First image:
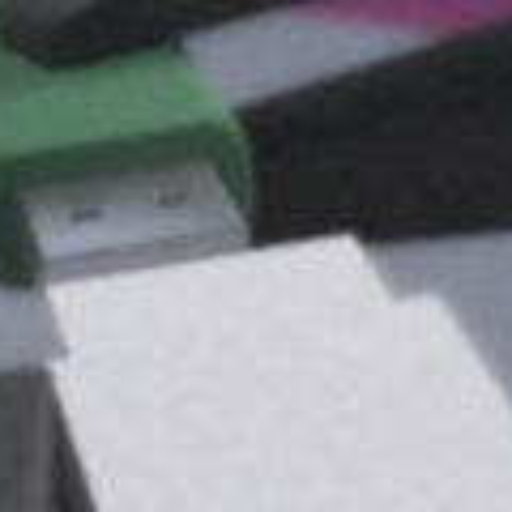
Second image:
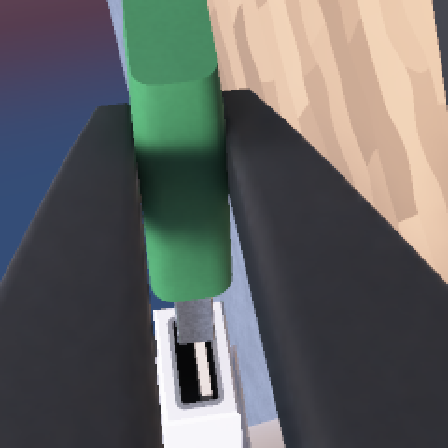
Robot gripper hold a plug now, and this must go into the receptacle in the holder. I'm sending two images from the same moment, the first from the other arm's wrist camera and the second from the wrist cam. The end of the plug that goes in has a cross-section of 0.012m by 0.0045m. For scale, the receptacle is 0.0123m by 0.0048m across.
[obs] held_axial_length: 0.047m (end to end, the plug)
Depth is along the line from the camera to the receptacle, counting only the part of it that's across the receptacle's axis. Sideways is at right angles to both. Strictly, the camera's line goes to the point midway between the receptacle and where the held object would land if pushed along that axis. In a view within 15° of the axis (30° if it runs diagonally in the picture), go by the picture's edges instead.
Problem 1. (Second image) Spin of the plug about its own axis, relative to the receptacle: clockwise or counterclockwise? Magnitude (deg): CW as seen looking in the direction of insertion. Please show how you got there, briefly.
Across its leading end, its midline runs from (174, 305) to (209, 300)
Matched to the receptacle, that would run from (174, 305) to (209, 300)
So it's rolled about 0°
So: 0°
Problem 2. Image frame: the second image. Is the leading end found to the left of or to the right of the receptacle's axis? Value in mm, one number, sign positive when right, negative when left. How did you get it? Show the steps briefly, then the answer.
Leading end at (192, 302), receptacle at (195, 359)
Gap along the axis ≈ 10.2 mm
Pushed straight in, it lands at (195, 349)
Its miss has a component of 1.6 px right
Scale that way ≈ 7.69 px/mm
Offset = 1.6 / 7.69 = 0.2 mm
So: 0.2
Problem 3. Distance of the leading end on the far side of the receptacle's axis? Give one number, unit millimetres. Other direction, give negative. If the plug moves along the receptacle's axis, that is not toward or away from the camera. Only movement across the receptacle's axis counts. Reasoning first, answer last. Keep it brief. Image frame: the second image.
The second image: leading end at (192, 302), receptacle at (195, 359)
The first image: leading end at (151, 278), receptacle at (207, 338)
Let g be the gap along the axis, d the offset away from the second image's camera, and s the offset to the right in the second image
s ≈ 0.2 mm
In the second image it looks 6.7 mm out along the axis: 0.54 g + 0.84 d = 6.7
In the first image it looks -1.5 mm across the axis (right is positive): -0.96 d - 0.27 s = -1.5
Solving: g = 10.1 mm, d = 1.5 mm
So: 1.5
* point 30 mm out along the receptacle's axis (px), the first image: (121, 156)
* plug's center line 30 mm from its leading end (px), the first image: (69, 114)
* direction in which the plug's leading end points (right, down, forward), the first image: [0.27, 0.26, -0.93]
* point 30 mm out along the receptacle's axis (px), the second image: (182, 210)
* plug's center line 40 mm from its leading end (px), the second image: (172, 75)
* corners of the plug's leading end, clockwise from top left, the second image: (169, 266), (204, 261), (215, 341), (179, 346)
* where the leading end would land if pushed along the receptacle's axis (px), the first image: (182, 346)
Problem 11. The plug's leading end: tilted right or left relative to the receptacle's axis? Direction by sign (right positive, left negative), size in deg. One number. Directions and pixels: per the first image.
1
